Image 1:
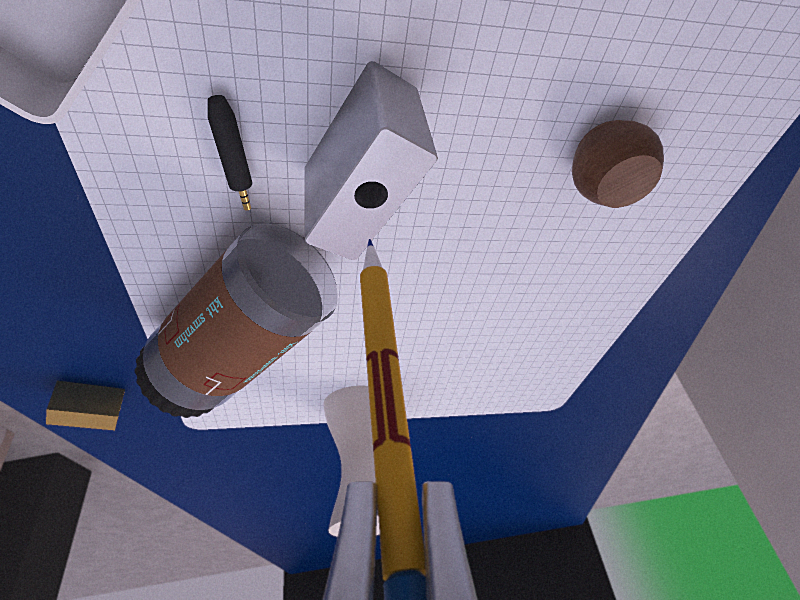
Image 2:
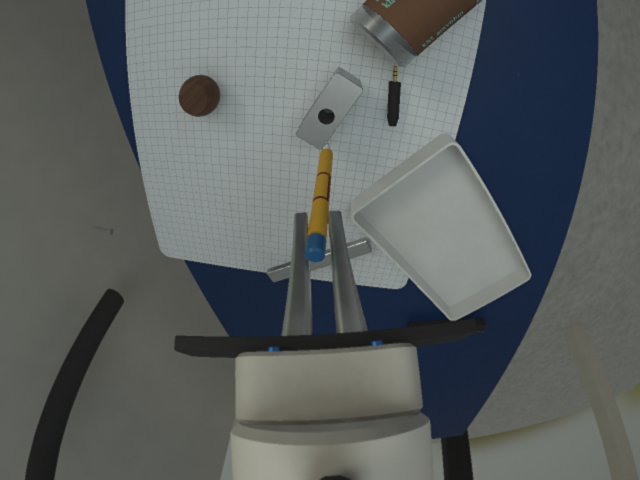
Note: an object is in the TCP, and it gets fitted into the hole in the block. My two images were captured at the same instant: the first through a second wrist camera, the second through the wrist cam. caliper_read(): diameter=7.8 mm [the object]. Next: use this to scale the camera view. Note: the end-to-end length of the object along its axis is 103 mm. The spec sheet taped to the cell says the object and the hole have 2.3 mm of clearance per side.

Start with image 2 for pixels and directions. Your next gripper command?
Swing the object's rear end 2° left and 4° closer to the camera, pivoting on its leading end. Shift the object 5 mm left and 9 mm closer to the camera. Then push it straight in.
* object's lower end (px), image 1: (369, 240)
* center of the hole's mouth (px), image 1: (371, 195)
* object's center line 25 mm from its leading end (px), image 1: (375, 298)
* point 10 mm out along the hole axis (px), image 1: (373, 213)
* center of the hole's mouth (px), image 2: (326, 116)
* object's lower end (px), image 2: (327, 143)
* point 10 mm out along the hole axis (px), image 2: (325, 120)
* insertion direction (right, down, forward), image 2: [0.09, -0.60, 0.79]
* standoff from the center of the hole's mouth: 33 mm
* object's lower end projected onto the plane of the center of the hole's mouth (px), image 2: (330, 128)
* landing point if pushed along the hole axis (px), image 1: (361, 173)
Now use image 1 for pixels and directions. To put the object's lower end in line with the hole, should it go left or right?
right
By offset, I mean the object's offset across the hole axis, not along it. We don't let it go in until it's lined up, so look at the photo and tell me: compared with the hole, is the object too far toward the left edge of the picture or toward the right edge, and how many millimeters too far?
Toward the left edge, 2 mm
